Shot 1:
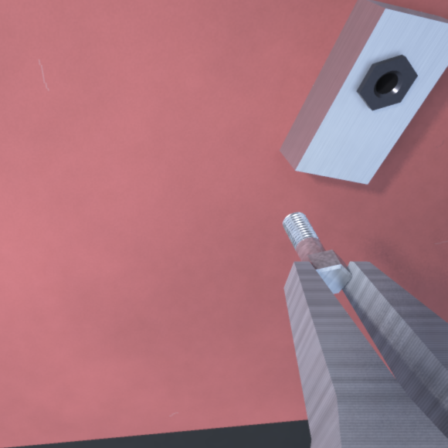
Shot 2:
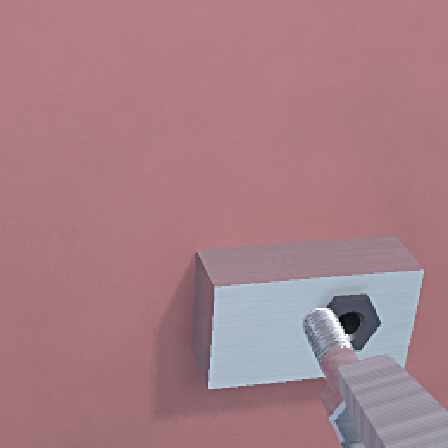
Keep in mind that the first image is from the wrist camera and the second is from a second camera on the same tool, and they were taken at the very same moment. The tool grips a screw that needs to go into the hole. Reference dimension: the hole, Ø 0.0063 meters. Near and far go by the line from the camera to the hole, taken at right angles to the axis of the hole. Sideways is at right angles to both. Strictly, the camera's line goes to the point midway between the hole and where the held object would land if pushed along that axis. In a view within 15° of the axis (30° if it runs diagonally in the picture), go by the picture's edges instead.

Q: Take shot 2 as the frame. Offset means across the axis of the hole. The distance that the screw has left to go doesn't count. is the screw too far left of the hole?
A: yes
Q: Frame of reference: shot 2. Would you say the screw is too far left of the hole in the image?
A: Yes
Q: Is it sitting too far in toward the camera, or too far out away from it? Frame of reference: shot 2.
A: Too far in toward the camera
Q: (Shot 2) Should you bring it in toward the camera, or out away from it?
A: Out away from it
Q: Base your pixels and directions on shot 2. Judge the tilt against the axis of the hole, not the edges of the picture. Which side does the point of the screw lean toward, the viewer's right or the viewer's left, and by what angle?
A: The viewer's right, 3°
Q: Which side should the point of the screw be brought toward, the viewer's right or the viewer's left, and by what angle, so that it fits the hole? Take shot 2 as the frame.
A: The viewer's left, 3°
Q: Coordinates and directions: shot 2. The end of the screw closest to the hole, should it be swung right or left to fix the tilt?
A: It should be swung left.
